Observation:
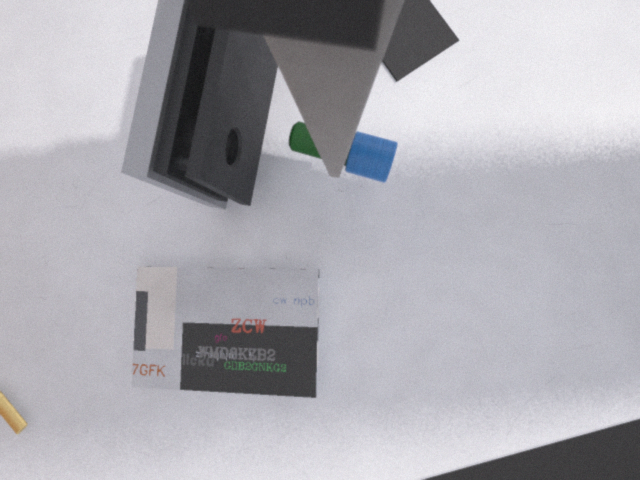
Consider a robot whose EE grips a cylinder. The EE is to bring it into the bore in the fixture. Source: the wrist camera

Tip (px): [291, 135]
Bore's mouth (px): [234, 148]
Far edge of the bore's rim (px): [240, 148]
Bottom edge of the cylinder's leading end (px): [289, 146]
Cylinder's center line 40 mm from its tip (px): [383, 160]
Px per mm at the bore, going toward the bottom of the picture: 2.6
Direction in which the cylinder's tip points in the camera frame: [-0.95, -0.29, 0.08]
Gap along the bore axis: 19.4 mm
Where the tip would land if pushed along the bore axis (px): [248, 129]
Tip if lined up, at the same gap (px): [280, 155]
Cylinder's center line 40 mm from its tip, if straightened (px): [386, 148]

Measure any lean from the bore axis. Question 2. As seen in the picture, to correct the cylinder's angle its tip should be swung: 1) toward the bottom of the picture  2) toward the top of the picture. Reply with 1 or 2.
1

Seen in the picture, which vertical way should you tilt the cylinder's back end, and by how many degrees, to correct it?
Up, 7.1°

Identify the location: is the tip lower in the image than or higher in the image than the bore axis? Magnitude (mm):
Higher, 8.4 mm

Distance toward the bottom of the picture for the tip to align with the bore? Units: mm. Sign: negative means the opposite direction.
8.4

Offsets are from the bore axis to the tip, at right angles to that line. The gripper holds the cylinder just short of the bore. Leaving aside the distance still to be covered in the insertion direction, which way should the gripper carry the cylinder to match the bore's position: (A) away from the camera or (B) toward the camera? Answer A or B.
B

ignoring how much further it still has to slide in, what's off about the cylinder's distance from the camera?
it's too far
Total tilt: 7.2°
